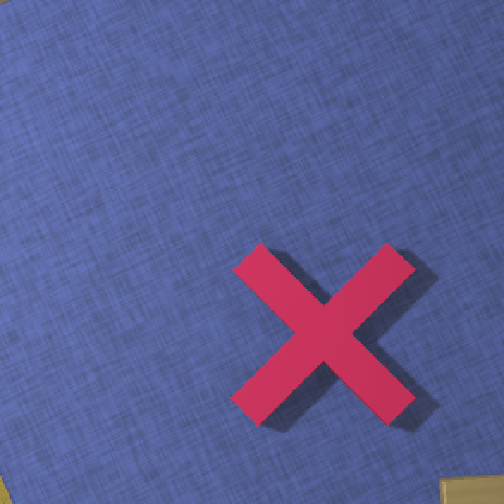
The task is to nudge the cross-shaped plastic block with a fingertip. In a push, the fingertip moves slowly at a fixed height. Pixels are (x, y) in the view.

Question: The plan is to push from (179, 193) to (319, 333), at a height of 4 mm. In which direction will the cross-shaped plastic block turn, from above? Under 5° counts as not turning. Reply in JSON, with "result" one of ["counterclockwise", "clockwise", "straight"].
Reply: {"result": "straight"}
